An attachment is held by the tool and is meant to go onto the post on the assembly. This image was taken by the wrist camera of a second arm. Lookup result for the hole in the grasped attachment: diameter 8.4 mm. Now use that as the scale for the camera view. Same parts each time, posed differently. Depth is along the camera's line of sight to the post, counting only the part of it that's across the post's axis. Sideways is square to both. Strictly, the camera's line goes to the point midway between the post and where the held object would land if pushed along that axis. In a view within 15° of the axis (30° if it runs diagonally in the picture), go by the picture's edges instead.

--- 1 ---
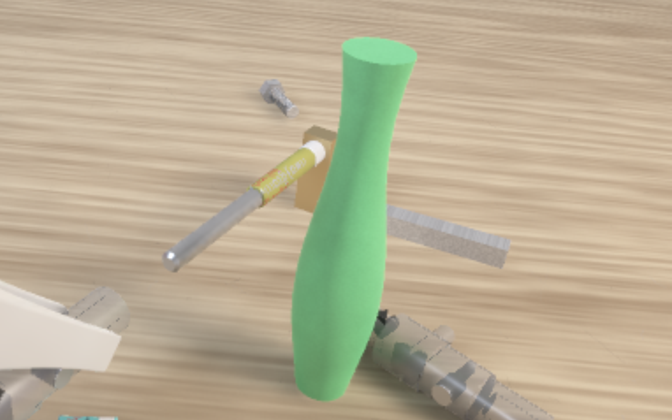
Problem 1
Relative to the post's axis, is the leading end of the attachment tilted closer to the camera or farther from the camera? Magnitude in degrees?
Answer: 0 degrees
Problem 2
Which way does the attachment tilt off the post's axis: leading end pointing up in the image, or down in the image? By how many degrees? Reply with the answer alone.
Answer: 0 degrees
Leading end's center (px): (111, 307)
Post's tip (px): (168, 264)
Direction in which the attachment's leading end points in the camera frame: [0.53, -0.38, 0.75]

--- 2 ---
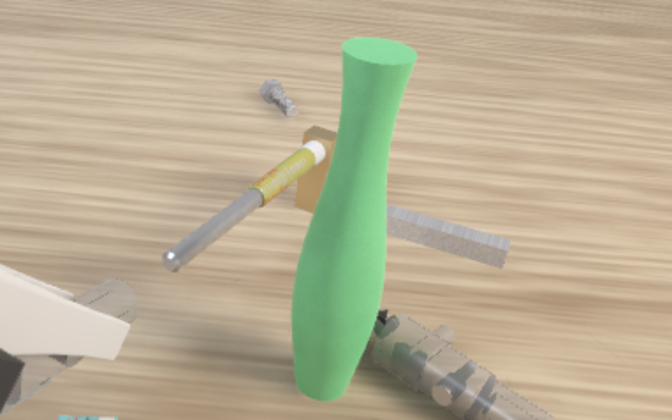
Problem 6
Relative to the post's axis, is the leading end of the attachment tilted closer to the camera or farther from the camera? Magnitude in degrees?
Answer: Farther, 8 degrees
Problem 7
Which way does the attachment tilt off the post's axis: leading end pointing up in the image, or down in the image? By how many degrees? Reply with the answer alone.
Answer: Down, 5 degrees
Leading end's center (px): (119, 301)
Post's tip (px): (168, 264)
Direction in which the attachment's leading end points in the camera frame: [0.51, -0.24, 0.83]

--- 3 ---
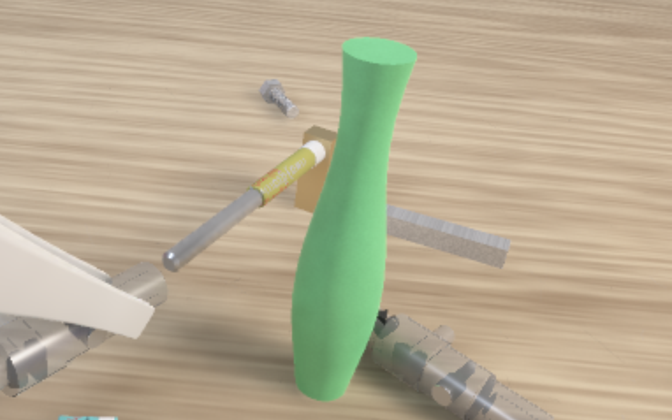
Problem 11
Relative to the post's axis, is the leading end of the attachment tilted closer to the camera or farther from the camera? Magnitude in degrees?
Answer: Closer, 6 degrees
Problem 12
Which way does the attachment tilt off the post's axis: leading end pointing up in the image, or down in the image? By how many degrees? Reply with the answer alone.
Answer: Down, 8 degrees
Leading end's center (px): (152, 282)
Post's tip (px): (168, 264)
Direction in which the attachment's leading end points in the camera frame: [0.67, -0.32, 0.67]
